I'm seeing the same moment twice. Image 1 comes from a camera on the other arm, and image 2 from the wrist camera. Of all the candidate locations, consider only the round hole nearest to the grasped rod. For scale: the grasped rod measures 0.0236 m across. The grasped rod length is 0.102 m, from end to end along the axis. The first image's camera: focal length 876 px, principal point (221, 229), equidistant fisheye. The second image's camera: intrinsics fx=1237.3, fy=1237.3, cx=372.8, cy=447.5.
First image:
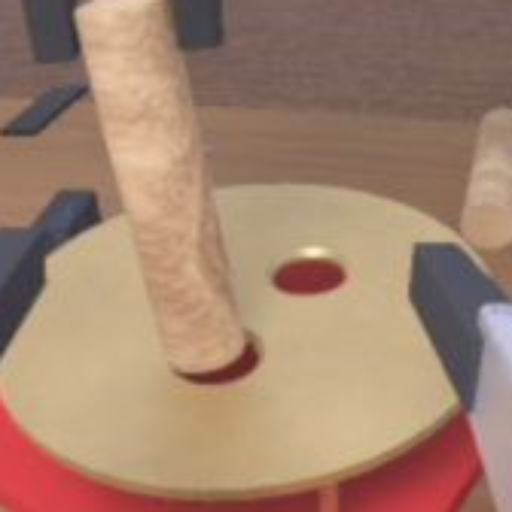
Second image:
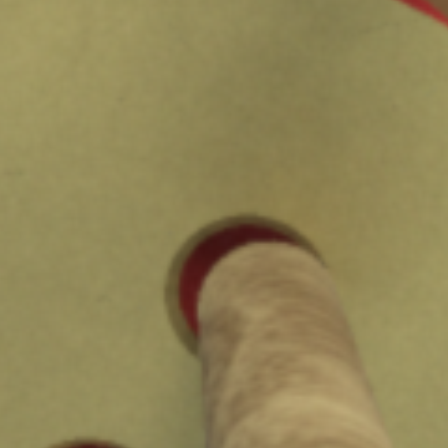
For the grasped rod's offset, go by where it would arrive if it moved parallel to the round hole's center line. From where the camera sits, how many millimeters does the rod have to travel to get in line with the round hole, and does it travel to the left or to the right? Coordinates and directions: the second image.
3.5 mm, to the left

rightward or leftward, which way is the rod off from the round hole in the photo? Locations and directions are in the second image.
rightward

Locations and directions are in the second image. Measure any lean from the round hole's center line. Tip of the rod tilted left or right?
Left

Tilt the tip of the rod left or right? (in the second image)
Right

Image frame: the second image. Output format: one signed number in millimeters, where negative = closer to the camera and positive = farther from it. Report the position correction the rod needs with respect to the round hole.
-1.5

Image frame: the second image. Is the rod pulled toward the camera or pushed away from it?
pushed

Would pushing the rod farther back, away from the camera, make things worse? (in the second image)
Yes

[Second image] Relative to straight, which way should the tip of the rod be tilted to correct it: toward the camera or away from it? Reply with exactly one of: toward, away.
away

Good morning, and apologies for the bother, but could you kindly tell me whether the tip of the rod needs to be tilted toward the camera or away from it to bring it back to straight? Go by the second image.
Away

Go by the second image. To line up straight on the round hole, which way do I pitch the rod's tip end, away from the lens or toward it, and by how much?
Away from the lens, 3°
